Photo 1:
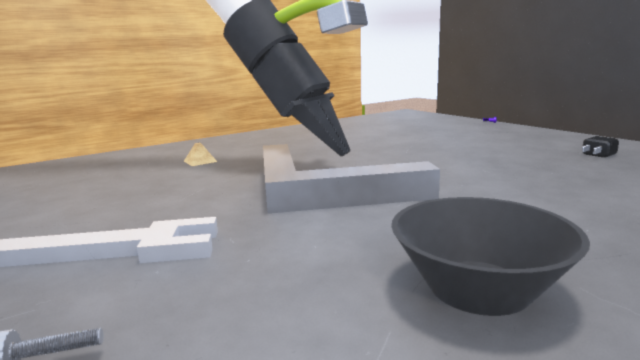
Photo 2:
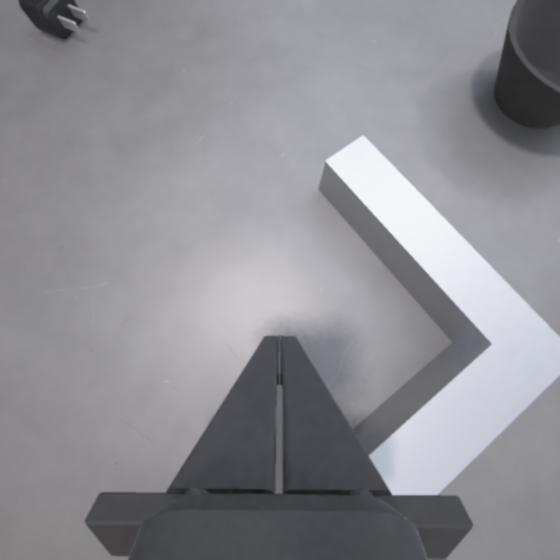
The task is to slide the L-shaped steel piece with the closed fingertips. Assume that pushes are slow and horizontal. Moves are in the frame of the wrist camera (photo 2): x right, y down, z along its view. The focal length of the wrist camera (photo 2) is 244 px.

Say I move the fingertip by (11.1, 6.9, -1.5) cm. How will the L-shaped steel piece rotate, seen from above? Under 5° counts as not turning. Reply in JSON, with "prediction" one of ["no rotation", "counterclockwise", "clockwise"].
{"prediction": "counterclockwise"}
